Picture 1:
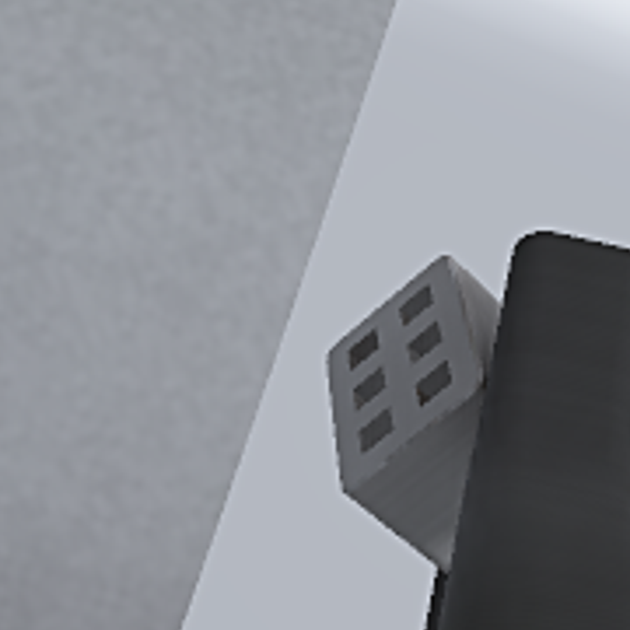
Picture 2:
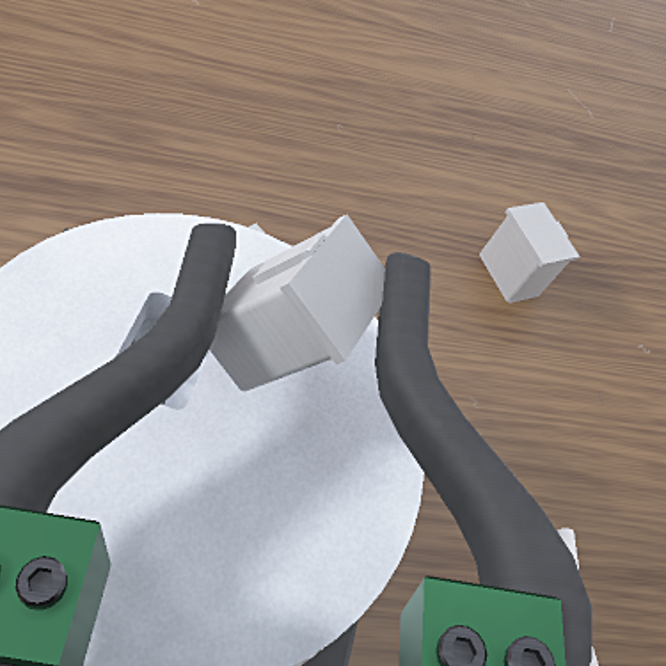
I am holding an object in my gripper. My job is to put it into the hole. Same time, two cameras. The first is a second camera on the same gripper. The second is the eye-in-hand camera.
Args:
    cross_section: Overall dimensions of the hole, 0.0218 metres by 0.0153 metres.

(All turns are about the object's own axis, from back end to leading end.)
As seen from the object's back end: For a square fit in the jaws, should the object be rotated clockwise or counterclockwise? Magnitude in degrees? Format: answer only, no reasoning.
Counterclockwise, 26°
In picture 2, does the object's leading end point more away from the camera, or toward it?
Away
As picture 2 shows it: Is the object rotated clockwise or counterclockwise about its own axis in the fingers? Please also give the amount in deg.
Clockwise, 26°
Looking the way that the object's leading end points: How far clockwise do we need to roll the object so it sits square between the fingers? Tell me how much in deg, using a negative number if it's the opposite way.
-26
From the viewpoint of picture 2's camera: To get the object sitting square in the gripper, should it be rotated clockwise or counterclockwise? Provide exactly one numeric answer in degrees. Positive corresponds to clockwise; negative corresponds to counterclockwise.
-26
